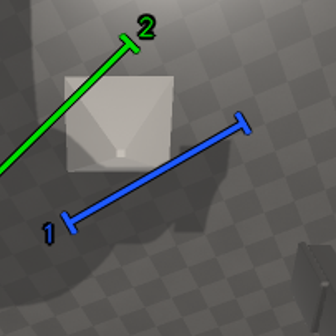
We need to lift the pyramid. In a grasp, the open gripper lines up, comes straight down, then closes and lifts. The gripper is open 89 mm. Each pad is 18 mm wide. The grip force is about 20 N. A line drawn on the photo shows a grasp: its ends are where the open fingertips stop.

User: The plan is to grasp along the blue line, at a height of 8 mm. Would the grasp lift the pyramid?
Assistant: No
